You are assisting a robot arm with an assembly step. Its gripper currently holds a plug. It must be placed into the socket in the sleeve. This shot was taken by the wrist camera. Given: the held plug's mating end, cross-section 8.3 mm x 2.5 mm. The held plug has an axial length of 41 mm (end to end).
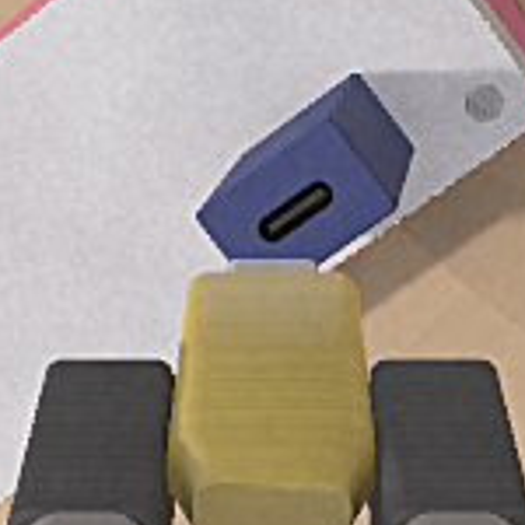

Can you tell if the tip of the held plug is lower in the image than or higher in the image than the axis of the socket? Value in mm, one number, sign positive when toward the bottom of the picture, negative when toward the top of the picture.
0.4

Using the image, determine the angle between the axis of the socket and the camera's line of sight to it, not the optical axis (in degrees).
14.5

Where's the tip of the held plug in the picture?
(271, 271)

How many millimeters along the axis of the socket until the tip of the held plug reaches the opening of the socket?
Unclear from nearly end-on: roughly 17 to 36 mm. A side view would help.

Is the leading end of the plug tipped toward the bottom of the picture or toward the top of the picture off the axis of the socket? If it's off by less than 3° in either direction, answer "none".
up

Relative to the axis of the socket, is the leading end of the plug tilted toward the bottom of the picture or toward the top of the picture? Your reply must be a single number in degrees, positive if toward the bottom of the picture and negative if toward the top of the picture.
-8.6

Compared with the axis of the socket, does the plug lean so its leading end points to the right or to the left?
left

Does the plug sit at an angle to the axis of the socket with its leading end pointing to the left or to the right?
left

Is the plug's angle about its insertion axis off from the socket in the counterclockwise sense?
No.

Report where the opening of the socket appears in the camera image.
(295, 212)

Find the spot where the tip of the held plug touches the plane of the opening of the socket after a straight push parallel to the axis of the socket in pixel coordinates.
(300, 216)

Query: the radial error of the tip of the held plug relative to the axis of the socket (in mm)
0.6
